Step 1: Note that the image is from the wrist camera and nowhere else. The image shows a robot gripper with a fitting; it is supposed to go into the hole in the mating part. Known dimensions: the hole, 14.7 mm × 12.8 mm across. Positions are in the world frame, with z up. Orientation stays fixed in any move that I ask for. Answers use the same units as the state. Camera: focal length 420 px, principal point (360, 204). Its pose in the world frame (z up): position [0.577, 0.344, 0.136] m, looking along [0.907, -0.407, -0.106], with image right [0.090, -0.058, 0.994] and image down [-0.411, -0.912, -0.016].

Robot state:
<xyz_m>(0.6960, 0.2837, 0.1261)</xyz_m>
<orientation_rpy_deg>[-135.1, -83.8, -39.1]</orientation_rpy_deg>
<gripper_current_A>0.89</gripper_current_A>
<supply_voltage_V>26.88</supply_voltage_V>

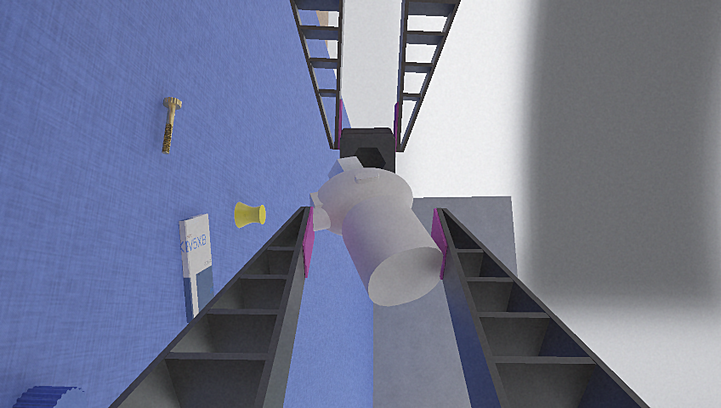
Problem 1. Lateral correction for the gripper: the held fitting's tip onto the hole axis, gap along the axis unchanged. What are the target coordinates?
(0.6968, 0.2831, 0.1344)
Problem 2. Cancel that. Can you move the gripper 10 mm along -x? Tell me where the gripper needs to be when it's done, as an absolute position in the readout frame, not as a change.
(0.6860, 0.2837, 0.1261)
